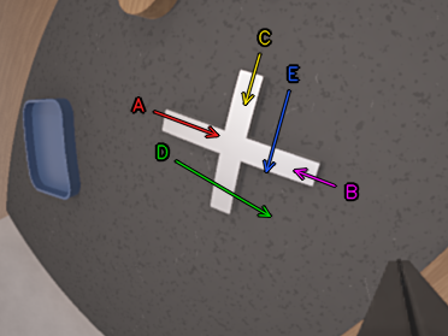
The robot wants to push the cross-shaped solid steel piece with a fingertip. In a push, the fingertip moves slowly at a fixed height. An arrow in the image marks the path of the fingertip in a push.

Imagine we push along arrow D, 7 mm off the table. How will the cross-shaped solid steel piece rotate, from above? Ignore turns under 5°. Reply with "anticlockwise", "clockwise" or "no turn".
anticlockwise
